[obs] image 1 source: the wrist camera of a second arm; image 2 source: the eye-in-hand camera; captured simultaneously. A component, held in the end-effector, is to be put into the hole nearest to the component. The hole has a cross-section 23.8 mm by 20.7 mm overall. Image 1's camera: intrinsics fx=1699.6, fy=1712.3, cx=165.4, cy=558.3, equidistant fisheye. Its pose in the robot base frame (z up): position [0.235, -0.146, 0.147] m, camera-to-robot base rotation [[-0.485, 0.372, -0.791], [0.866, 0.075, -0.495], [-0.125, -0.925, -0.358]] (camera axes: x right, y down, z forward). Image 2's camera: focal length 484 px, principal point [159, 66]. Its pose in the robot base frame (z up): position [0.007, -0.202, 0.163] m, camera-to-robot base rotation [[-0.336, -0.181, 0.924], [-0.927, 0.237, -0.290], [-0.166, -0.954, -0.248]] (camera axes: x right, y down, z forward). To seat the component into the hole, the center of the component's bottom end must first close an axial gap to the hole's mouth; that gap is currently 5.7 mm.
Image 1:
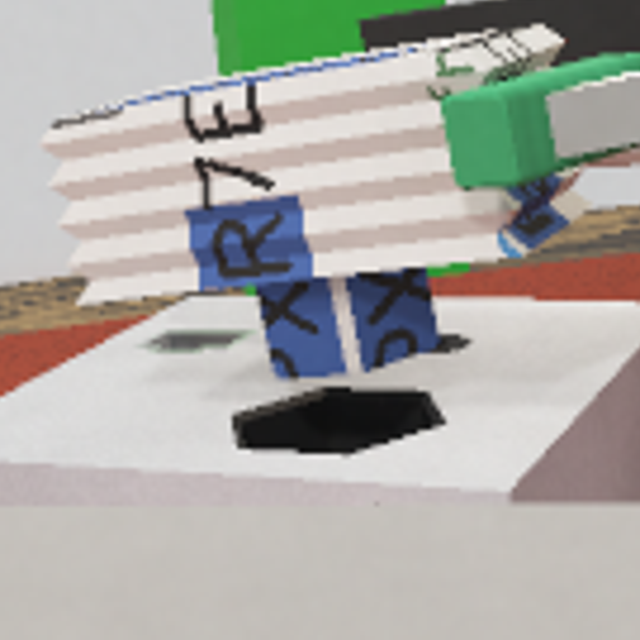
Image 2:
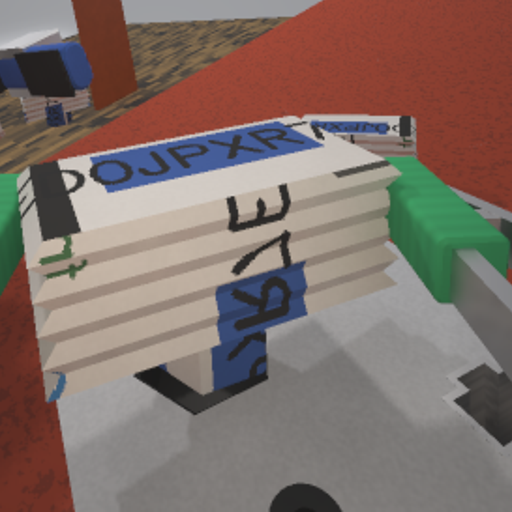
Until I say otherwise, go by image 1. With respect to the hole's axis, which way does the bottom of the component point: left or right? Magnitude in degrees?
right, 5°
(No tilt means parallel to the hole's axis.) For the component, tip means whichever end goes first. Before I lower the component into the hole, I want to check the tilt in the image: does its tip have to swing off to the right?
No
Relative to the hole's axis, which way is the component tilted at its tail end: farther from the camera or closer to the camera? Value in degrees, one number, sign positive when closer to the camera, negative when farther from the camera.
-2
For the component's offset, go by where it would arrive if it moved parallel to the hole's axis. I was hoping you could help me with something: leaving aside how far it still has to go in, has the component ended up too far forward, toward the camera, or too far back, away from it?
back
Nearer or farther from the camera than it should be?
farther
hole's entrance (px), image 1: [335, 418]
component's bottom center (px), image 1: [353, 354]
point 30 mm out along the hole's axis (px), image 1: [307, 143]
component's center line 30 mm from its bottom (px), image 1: [299, 85]
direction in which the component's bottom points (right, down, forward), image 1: [0.21, 0.93, 0.31]
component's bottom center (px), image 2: [209, 342]
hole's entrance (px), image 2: [202, 345]
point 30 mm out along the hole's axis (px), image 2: [175, 196]
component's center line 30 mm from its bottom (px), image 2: [199, 173]
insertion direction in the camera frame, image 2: [0.17, 0.95, 0.25]
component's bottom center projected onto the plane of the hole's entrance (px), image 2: [213, 370]
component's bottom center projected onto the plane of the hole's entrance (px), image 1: [358, 404]
